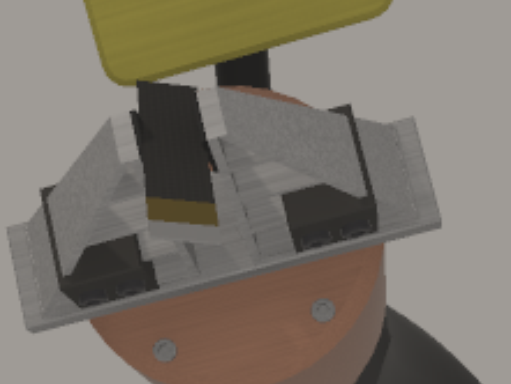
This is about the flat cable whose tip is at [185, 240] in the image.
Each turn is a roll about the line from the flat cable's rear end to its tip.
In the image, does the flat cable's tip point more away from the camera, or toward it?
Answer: toward

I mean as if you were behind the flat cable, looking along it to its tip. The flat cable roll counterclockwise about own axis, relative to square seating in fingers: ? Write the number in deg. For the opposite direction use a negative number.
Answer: +25
